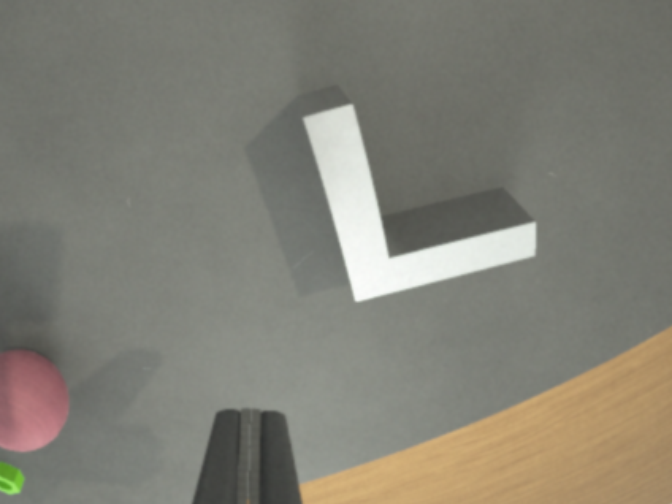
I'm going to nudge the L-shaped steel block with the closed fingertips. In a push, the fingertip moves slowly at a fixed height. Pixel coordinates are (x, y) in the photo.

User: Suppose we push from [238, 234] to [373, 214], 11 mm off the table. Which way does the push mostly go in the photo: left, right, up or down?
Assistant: right

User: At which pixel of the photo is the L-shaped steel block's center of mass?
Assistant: [398, 213]

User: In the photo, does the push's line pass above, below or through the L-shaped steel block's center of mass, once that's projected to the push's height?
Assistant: Through it

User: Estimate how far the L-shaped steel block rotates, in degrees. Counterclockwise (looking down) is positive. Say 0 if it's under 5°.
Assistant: 0
